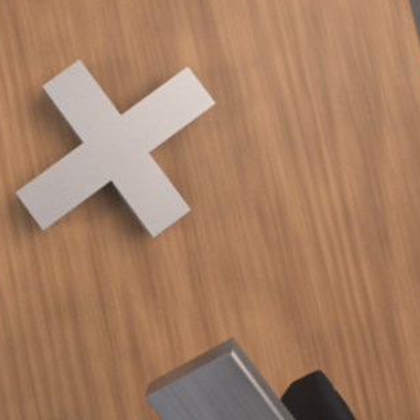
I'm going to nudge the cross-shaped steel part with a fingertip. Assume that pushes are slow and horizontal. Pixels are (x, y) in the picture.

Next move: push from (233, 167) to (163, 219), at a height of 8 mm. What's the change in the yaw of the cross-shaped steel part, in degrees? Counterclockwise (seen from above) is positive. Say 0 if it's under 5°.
-23
